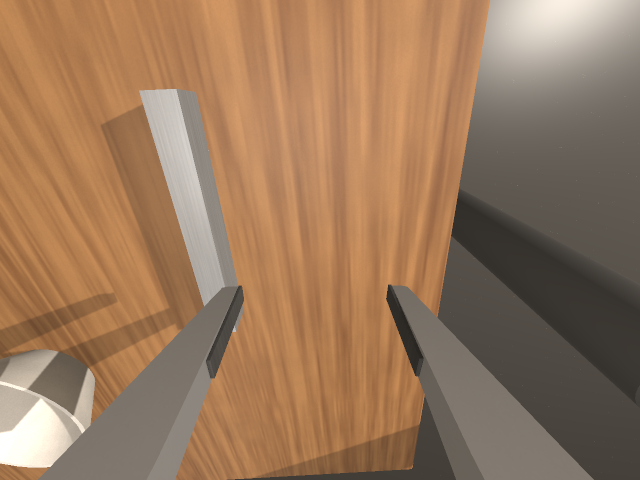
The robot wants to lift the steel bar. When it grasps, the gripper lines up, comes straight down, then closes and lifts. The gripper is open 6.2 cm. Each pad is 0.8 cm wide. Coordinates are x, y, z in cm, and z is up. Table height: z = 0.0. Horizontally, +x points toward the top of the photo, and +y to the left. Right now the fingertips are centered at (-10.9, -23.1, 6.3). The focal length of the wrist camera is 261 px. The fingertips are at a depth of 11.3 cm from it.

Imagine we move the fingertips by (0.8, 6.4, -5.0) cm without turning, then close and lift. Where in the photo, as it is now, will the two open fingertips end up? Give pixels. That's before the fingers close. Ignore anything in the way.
(151, 230) and (258, 229)

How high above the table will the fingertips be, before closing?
1.3 cm

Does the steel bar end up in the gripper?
Yes

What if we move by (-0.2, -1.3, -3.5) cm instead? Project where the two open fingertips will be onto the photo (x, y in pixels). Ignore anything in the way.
(282, 255) and (394, 254)

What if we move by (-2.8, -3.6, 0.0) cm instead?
(325, 338) and (453, 337)

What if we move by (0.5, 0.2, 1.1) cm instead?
(229, 300) and (390, 299)

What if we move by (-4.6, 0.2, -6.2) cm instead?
(269, 290) and (355, 289)

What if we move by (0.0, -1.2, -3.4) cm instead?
(281, 254) and (394, 253)

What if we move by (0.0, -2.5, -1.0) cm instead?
(303, 277) and (435, 277)

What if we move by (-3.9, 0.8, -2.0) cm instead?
(246, 326) and (356, 325)
